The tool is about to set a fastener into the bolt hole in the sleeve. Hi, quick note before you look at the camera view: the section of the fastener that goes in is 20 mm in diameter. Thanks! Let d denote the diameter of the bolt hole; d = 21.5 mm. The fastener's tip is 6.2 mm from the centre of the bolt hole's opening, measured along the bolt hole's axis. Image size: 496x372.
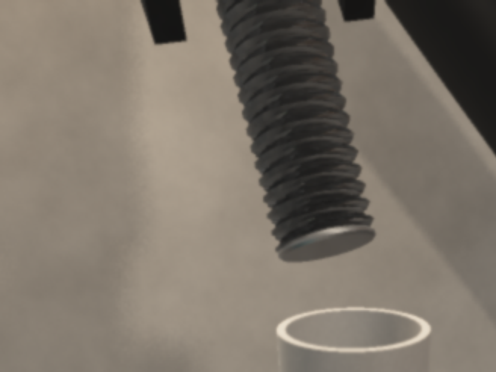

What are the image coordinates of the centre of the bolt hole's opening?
(353, 327)
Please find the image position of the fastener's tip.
(327, 248)
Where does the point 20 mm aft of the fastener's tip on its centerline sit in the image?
(302, 144)
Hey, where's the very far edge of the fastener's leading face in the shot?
(332, 256)
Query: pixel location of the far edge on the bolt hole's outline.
(352, 309)
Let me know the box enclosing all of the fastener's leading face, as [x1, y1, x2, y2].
[282, 233, 373, 262]
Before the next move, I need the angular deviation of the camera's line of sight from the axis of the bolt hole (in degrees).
73.8
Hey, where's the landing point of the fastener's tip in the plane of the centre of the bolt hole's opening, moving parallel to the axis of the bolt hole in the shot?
(328, 281)
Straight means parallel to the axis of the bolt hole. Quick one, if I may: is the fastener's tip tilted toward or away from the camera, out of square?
Toward
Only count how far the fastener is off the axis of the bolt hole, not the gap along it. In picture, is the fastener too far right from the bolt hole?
No
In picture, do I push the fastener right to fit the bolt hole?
Yes
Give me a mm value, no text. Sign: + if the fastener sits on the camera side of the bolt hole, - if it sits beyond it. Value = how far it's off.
-32.4
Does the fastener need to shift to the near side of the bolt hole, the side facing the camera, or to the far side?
near
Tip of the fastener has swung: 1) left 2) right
2
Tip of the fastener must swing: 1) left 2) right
1
